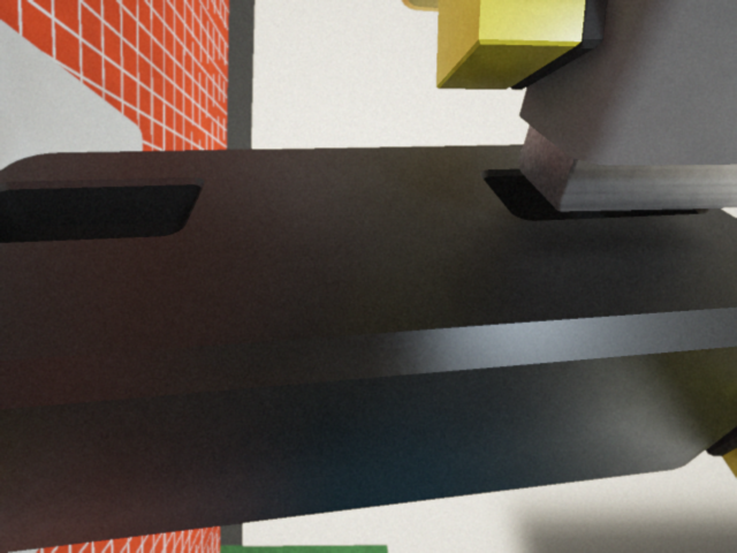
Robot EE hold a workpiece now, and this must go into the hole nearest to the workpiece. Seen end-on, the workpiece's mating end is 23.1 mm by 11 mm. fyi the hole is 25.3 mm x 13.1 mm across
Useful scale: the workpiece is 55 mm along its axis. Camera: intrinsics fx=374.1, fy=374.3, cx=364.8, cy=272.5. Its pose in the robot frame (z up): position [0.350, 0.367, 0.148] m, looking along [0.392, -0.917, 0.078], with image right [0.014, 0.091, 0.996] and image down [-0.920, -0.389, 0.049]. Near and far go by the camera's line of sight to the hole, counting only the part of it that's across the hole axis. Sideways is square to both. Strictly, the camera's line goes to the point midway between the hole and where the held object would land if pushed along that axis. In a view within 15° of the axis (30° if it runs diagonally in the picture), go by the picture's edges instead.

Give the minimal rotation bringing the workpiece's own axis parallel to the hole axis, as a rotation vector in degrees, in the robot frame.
[0, 0, 0]
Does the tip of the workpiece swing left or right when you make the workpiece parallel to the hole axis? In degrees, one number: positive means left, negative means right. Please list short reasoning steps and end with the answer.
Tip at (624, 187)
10 mm back along its center line: (669, 99)
If it were straight, that would be at (669, 99)
The difference has a component of 0.0 px left
At about 11.4 px/mm, that's 0.0 / 11.4 = 0.0 mm
Its tail end leans asin(0.0 / 10) = 0° that way
So: 0
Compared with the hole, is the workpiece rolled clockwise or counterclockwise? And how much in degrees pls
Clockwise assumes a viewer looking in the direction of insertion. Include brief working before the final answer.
Across its tip, its midline runs from (537, 188) to (708, 186)
Matched to the hole, that would run from (538, 190) to (705, 185)
So it's rolled about 2° clockwise
So: 2° clockwise
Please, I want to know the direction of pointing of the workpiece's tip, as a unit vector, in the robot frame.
[-0.46, -0.88, 0.06]
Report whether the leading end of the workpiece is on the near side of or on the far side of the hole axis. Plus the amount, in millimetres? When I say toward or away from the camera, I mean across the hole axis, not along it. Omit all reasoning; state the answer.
4.4 mm to the near side
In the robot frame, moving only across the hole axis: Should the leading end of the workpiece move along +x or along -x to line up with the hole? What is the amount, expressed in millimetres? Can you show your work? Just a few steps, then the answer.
Move right ≈ -3.8 mm, along [-0.51, 0.32, 0.80]
Move to the far side ≈ 4.4 mm, along [0.72, -0.34, 0.60]
x: -3.8 × -0.51 + 4.4 × 0.72 = 5.1 mm
So: 5.1 mm +x
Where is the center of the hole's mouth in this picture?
(586, 189)
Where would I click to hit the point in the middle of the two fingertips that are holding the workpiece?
(682, 74)
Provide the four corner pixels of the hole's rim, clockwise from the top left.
(482, 171), (638, 167), (707, 210), (521, 218)
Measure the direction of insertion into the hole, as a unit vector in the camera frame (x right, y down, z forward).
[-0.03, 0.77, 0.63]
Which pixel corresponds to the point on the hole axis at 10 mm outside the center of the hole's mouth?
(620, 114)
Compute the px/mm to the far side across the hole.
3.0
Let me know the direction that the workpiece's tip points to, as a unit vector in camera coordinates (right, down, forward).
[-0.03, 0.77, 0.63]
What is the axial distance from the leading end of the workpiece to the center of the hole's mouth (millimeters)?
3.2
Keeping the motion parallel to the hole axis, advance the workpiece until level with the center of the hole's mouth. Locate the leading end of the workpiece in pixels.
(612, 211)
